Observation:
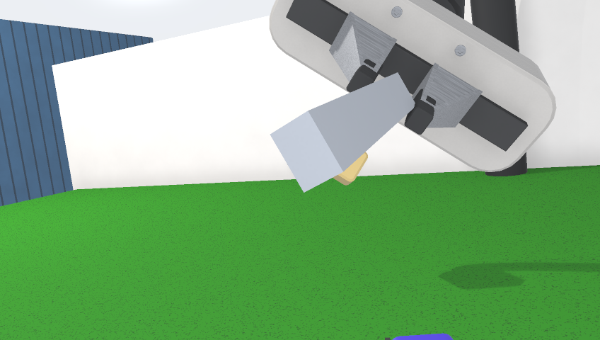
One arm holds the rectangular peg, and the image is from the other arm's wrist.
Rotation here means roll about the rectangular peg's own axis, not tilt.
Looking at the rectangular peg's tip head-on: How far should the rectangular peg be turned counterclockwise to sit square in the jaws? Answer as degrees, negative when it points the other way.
27

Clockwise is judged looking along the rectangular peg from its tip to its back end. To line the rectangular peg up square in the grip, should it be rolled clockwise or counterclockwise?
counterclockwise

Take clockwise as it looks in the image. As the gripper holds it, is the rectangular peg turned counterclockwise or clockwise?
clockwise

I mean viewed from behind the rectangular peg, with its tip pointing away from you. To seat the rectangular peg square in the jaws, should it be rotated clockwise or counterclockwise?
clockwise
